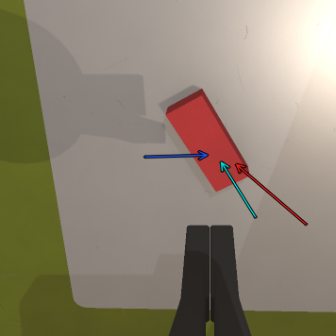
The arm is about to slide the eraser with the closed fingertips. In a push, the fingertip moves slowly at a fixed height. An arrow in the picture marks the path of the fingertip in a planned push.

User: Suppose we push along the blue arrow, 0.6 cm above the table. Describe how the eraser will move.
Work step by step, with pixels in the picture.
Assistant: The push goes from (145, 156) to (206, 155).
In the picture, it goes mostly right.
The center of mass is at (209, 141).
The push's line passes below the center of mass.
Pushing right, below the center of mass, turns it counterclockwise.
Answer: It slides, and turns counterclockwise by about 20° (seen from above).
